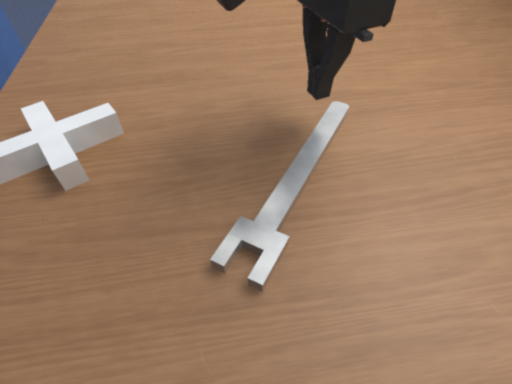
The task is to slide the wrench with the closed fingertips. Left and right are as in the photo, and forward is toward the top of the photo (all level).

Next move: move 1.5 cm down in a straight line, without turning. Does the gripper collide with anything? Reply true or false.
false
